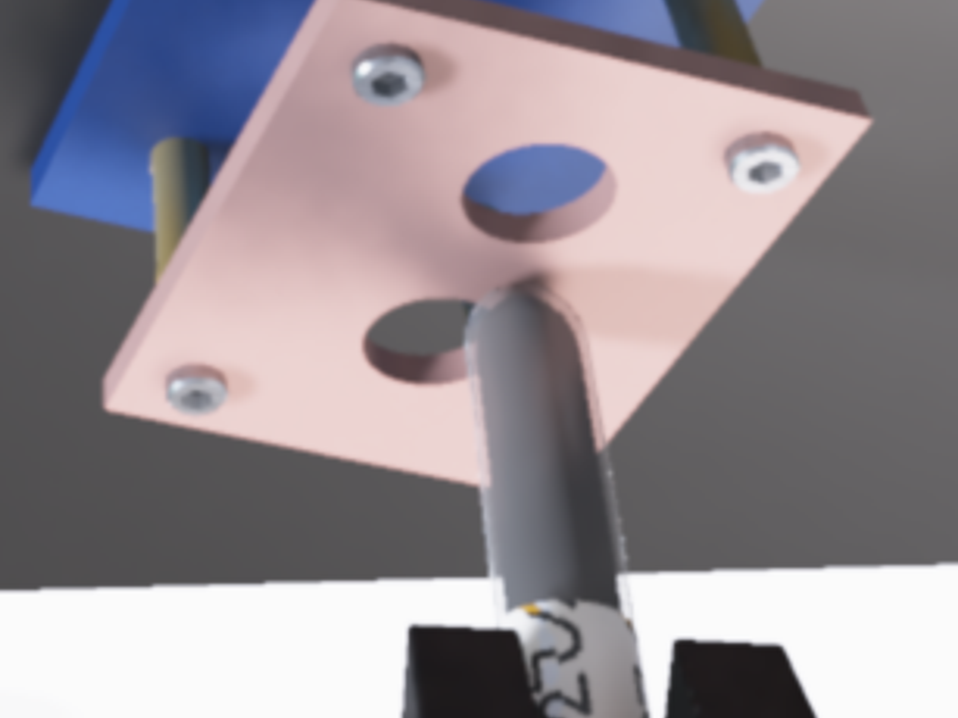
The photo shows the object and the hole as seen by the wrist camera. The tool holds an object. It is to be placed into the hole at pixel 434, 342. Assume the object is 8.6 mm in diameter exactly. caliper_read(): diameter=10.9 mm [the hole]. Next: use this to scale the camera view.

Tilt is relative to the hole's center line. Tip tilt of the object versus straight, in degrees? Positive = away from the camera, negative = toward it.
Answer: -2°
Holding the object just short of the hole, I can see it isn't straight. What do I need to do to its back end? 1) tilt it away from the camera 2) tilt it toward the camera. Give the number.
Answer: 2
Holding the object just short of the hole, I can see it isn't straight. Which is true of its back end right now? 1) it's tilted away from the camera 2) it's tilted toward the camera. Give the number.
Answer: 1
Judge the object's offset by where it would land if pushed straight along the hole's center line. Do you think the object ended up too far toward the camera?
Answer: Yes
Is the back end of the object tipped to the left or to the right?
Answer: left
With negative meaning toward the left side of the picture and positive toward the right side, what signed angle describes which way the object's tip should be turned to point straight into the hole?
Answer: -5°
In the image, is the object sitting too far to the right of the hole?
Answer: Yes
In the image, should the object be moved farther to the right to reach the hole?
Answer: No
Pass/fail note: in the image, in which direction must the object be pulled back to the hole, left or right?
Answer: Left
